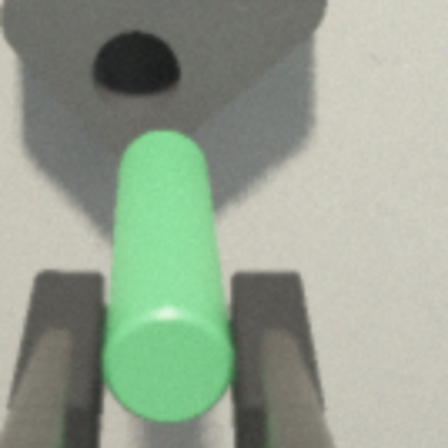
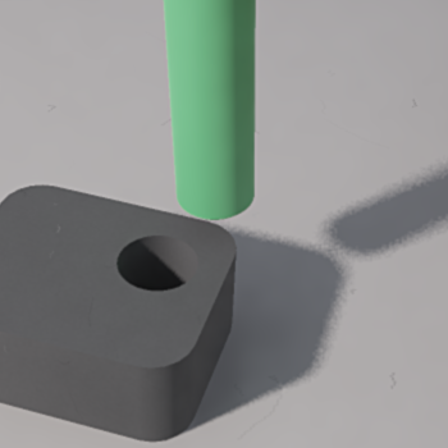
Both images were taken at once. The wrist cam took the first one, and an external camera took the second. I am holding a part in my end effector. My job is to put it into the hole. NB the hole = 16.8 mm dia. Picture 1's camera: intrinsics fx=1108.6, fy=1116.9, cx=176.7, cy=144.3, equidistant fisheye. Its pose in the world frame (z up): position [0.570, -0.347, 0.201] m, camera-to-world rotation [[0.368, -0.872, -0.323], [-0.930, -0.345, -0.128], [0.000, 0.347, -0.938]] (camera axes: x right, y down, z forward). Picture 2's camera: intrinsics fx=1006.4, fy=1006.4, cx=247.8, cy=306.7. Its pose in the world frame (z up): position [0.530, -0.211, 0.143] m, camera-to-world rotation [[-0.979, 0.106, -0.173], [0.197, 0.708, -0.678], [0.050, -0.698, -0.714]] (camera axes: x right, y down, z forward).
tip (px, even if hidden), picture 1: [163, 171]
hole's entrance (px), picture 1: [135, 74]
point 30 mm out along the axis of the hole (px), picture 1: [129, 127]
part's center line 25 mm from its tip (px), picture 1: [164, 221]
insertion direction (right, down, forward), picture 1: [0.00, -0.35, 0.94]
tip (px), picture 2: [215, 197]
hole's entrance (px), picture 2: [157, 262]
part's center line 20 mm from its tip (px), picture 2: [213, 118]
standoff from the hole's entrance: 0.0068 m
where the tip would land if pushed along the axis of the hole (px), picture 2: [214, 221]
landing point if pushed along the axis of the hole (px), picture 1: [163, 158]

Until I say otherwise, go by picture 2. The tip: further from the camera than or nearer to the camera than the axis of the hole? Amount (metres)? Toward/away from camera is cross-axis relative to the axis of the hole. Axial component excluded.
0.0131 m further

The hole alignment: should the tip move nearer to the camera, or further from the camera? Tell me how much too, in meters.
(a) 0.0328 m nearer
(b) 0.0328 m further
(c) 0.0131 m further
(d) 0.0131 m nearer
d

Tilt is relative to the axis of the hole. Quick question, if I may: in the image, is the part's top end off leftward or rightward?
It is off 3° leftward.

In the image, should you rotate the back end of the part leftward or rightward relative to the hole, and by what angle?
Rightward, 3°

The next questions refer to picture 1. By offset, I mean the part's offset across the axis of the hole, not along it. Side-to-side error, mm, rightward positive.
6.4 mm

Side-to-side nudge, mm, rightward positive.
-6.4 mm

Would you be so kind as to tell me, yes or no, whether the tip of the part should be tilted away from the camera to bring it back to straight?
No

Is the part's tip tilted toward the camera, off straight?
No.
